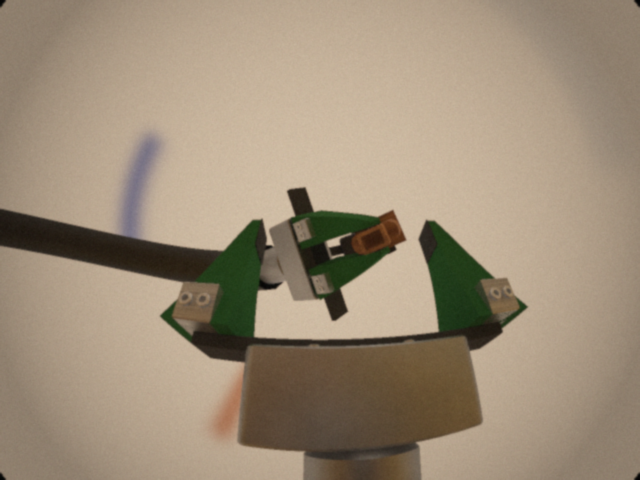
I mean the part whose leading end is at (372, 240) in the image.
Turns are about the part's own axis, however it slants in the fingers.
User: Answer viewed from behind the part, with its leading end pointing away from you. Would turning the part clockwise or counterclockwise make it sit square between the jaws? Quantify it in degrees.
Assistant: Counterclockwise, 6 degrees
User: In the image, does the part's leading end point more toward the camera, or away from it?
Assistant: Toward
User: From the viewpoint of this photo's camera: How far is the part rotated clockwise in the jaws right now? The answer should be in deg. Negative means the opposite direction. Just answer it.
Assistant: -6
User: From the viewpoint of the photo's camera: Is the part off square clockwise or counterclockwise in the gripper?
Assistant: Counterclockwise
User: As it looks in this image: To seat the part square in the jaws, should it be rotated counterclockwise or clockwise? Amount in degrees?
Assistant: Clockwise, 6 degrees
